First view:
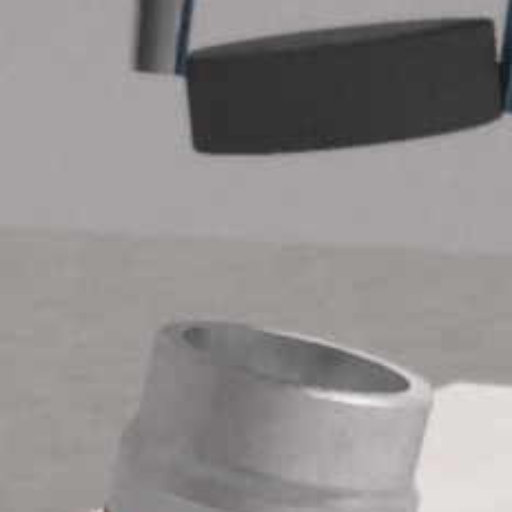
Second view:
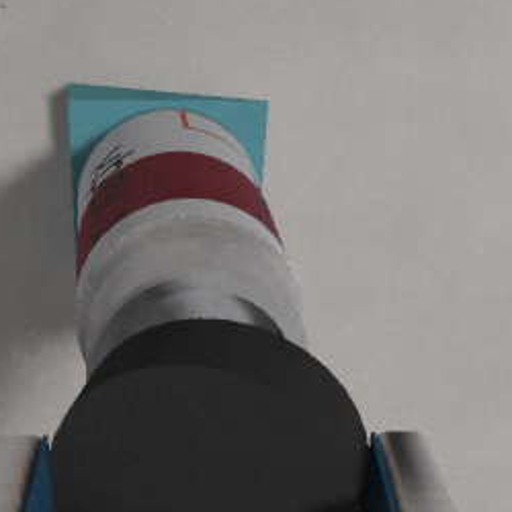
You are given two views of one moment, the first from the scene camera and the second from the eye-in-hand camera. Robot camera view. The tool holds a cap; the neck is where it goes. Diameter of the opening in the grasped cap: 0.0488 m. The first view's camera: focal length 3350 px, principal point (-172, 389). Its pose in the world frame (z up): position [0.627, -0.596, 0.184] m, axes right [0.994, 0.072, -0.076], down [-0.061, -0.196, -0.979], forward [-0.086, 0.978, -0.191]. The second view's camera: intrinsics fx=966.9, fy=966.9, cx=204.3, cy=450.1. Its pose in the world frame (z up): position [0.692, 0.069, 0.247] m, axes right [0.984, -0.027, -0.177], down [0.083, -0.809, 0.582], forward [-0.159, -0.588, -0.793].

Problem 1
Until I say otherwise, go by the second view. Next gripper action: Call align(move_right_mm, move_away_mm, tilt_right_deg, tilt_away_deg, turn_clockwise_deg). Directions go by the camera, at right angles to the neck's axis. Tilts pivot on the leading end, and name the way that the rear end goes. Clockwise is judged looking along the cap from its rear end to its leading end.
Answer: align(-1.3, 7.9, 18, 5, 0)

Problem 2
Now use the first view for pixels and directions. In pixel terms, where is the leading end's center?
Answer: (346, 132)

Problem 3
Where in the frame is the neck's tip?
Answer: (296, 359)

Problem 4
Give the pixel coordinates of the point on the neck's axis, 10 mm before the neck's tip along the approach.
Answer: (309, 302)

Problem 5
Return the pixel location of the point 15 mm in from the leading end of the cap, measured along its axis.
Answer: (337, 43)

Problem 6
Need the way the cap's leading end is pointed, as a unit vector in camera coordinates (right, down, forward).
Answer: [0.12, 0.98, 0.16]

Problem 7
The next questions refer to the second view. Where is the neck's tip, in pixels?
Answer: (199, 373)

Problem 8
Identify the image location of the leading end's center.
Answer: (220, 451)

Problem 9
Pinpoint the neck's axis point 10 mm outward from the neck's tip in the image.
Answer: (203, 399)

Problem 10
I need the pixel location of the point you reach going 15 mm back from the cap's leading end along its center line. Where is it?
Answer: (200, 502)

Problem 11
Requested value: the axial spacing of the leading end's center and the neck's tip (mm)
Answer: 38 mm

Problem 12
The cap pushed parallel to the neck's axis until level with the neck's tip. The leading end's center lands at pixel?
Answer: (199, 340)

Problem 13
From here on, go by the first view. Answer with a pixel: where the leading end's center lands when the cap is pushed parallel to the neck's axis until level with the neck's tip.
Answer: (295, 350)
